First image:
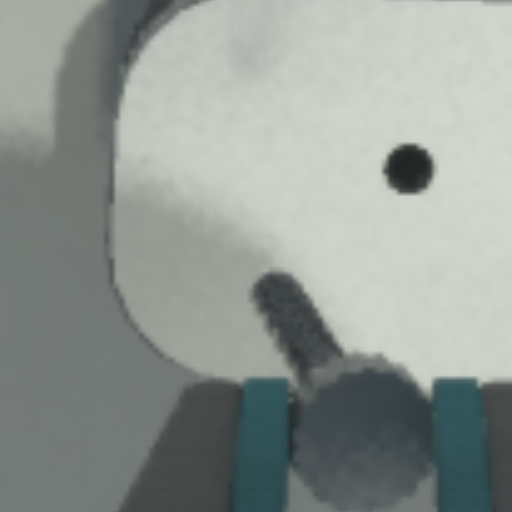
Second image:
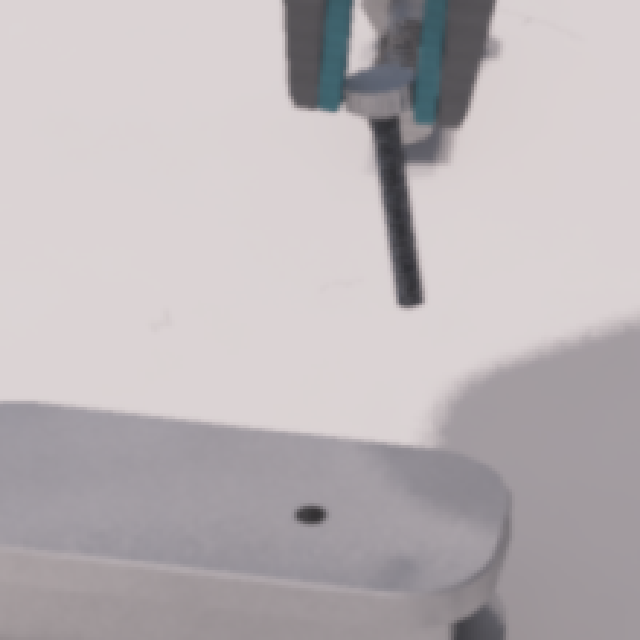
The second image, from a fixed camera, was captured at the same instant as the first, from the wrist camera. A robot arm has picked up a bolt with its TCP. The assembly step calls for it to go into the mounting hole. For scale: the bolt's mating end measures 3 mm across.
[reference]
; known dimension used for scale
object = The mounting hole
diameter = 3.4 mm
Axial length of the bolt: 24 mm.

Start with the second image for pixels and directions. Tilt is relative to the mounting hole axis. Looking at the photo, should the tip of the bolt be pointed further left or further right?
It should be pointed further left.
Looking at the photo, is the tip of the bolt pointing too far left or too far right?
It's pointing too far right.
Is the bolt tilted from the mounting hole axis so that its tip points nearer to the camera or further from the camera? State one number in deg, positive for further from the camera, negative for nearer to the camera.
-4
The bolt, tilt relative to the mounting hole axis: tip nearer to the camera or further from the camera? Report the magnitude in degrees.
Nearer, 4°
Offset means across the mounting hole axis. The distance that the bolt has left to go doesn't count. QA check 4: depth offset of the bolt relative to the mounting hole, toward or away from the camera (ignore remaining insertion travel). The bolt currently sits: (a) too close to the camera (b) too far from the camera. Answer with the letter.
b
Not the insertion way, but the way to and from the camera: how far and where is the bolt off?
0.9 mm too far from the camera
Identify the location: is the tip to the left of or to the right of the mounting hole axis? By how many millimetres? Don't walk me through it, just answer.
Right, 9.7 mm
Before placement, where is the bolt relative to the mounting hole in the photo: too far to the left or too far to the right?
It's too far to the right.
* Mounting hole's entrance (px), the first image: [409, 169]
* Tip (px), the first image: [275, 294]
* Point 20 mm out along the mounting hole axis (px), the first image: [435, 235]
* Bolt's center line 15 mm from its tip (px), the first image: [328, 379]
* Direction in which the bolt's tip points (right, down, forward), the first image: [-0.21, -0.08, 0.97]
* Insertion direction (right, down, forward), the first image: [-0.06, -0.03, 1.00]
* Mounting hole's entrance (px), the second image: [311, 514]
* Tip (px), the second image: [410, 303]
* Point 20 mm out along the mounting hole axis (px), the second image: [312, 347]
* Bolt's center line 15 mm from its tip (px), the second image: [391, 166]
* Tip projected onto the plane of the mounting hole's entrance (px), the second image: [406, 510]
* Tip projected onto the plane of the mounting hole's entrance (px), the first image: [266, 203]
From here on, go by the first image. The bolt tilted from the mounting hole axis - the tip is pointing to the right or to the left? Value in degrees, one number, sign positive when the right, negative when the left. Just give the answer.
-9
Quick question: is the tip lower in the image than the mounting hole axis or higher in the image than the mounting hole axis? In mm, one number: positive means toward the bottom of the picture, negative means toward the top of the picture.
2.2
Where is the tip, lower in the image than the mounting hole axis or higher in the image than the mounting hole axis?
Lower
